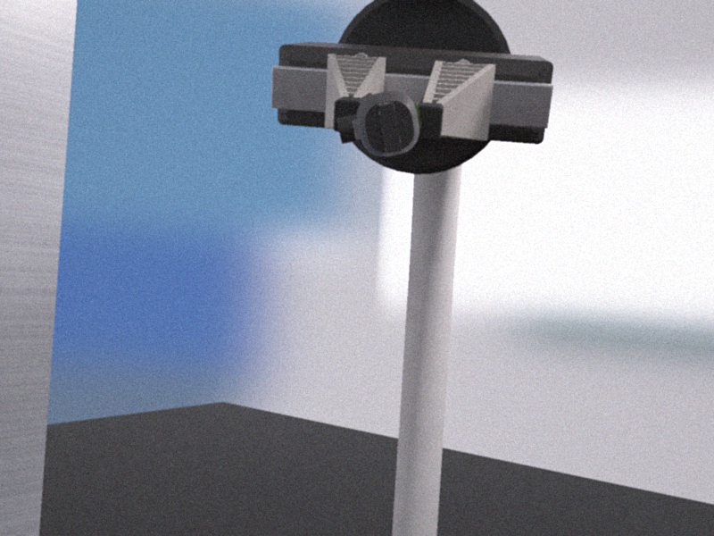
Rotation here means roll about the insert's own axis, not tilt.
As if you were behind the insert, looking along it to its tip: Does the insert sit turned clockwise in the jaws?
Yes
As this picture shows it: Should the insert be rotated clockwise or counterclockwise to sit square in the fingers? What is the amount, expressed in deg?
14.9 deg clockwise
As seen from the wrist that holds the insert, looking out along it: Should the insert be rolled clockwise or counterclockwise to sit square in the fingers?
Counterclockwise
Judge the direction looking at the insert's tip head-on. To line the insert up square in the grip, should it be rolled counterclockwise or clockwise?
Clockwise
